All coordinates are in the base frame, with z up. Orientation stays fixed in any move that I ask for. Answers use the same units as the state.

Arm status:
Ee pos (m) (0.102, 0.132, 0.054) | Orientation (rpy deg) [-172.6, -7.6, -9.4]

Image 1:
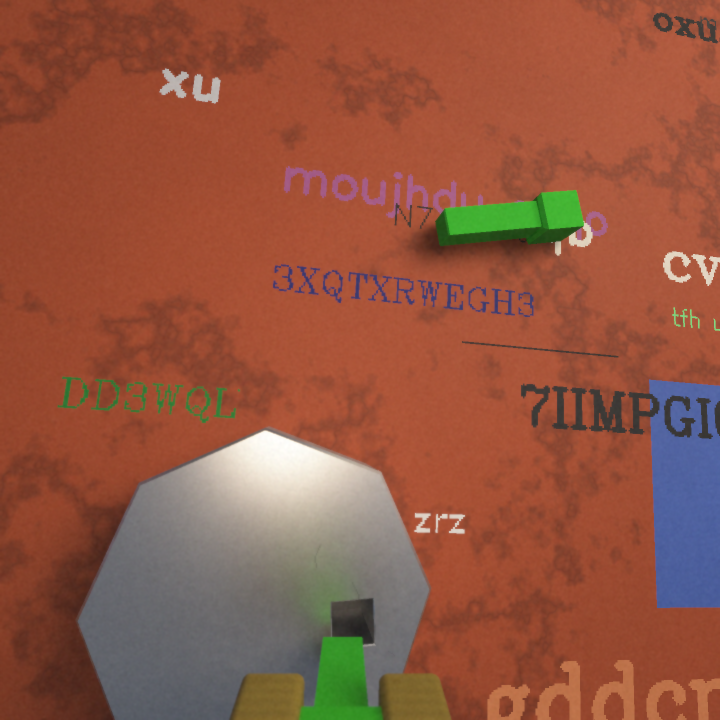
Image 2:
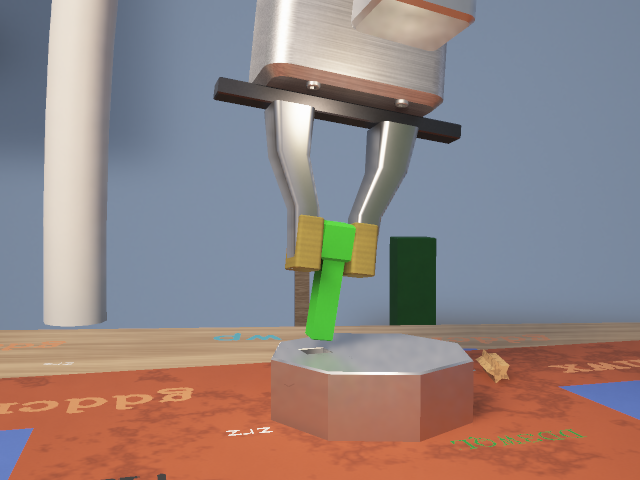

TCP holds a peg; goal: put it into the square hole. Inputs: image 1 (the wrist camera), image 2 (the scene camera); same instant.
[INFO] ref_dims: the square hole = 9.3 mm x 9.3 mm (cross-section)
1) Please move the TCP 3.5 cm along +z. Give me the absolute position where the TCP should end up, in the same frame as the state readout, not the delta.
(0.102, 0.132, 0.089)

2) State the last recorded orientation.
[-172.6, -7.6, -9.4]
